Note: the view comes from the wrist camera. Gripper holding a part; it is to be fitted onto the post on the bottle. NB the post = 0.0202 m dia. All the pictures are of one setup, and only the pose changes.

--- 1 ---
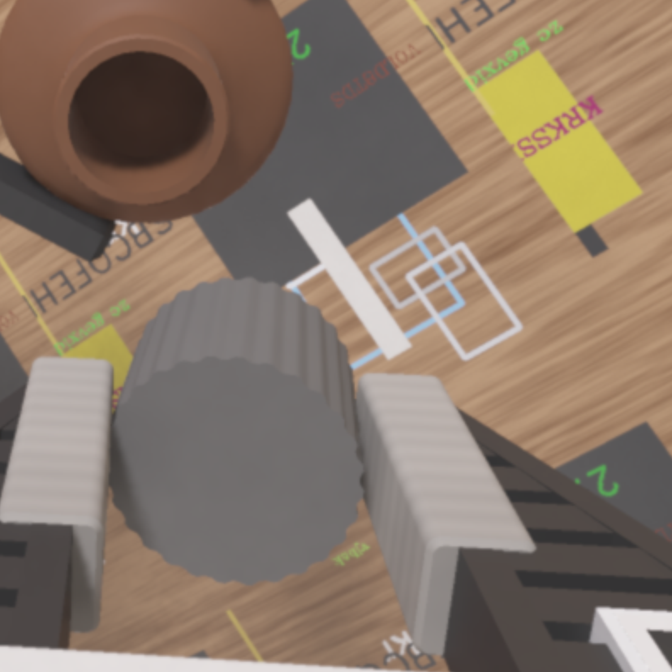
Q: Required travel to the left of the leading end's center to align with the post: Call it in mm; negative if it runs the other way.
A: +8.2
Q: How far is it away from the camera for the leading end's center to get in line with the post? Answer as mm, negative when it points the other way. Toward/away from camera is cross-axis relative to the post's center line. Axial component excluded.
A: -31.3
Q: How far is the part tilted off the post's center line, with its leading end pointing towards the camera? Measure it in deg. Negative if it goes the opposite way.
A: -2
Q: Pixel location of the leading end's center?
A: (241, 377)
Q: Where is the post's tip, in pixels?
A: (140, 123)
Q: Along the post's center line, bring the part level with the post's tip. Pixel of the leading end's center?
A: (239, 365)
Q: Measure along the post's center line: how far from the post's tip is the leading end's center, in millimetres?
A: Can't tell exactly when looking along the axis: probably 0 to 7 mm. A look from the side would help.

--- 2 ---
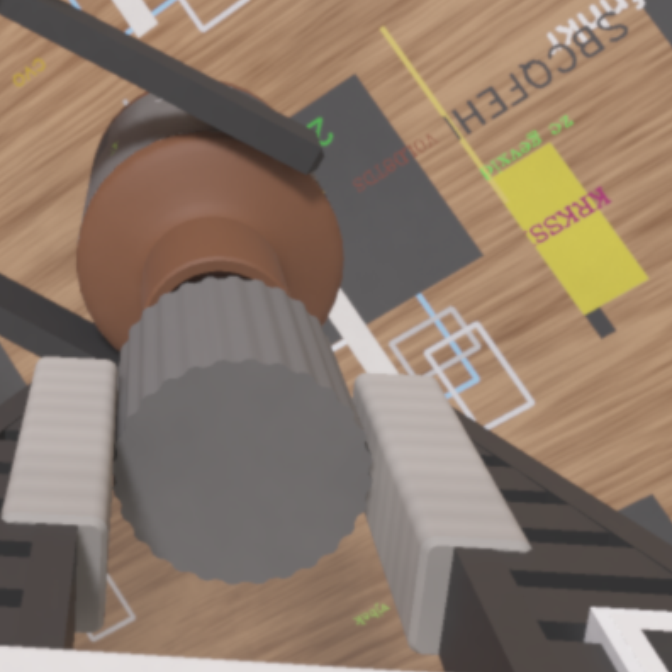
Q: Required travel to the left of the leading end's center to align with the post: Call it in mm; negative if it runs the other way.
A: 0.0
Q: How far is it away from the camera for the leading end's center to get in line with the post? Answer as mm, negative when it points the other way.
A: 0.0
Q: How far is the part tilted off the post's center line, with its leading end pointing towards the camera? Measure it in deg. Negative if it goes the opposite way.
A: 0
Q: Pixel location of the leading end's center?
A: (226, 376)
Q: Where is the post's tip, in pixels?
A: (218, 330)
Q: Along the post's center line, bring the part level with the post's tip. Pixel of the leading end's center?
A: (218, 330)
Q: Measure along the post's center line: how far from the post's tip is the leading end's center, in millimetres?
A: 11.9 mm
